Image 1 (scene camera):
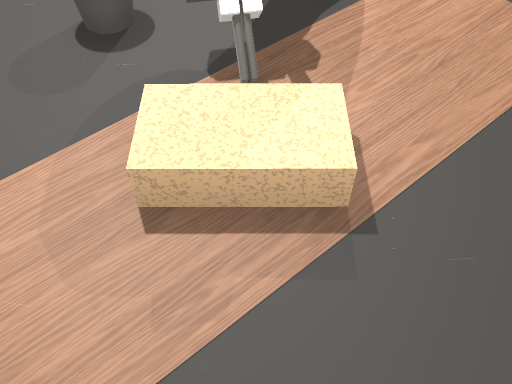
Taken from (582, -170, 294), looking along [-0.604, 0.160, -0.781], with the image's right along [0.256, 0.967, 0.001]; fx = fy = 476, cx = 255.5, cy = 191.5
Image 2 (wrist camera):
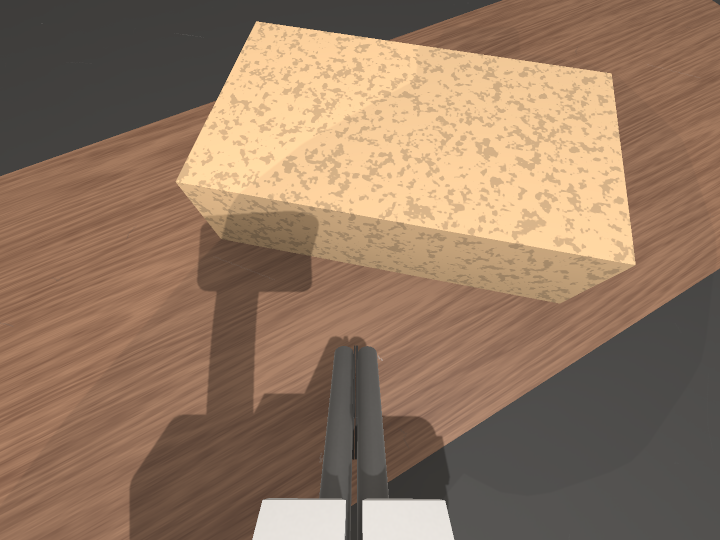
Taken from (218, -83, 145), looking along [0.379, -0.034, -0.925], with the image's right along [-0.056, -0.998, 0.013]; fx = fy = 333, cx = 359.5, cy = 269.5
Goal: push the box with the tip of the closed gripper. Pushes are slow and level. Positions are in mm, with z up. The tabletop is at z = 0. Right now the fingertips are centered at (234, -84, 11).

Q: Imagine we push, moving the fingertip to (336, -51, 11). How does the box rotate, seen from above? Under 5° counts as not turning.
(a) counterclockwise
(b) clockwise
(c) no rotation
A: b
